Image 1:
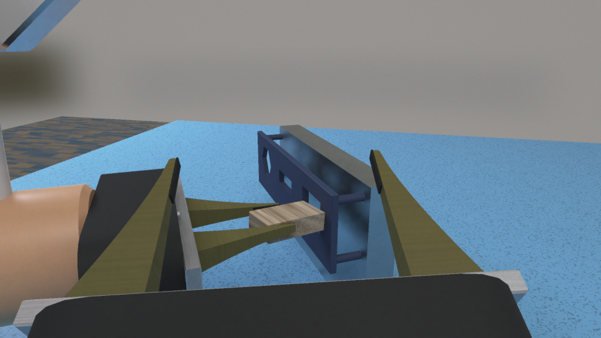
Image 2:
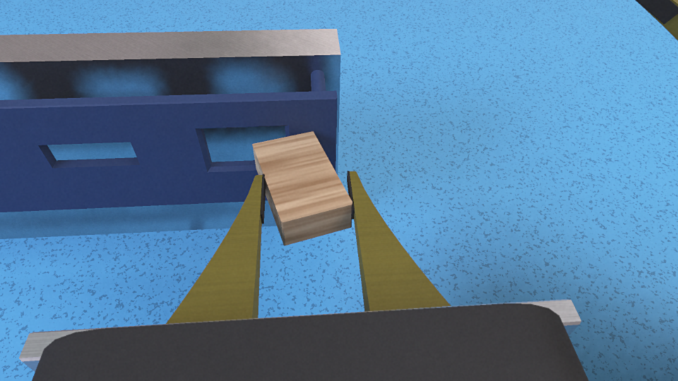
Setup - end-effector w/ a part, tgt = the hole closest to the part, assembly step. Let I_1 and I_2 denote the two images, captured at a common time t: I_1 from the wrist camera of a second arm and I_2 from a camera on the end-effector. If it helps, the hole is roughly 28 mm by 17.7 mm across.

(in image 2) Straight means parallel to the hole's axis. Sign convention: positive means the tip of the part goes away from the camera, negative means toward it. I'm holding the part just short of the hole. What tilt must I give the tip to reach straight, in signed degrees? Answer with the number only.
-6.1

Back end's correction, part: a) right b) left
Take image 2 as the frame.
b

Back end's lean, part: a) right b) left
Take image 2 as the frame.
a

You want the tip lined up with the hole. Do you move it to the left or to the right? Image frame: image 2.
Left

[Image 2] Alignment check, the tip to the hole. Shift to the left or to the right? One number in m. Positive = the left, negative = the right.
0.0129

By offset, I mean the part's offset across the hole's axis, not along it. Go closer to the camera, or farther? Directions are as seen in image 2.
Farther.

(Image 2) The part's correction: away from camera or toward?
Away from the camera.
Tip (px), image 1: (313, 214)
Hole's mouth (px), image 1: (310, 209)
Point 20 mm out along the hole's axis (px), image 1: (279, 213)
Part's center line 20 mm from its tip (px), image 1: (285, 221)
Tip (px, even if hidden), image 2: (284, 149)
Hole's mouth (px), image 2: (246, 149)
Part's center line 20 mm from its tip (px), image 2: (300, 186)
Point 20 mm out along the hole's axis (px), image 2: (242, 191)
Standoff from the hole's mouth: 0.0032 m
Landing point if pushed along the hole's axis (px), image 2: (284, 143)
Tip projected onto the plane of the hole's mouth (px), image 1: (318, 214)
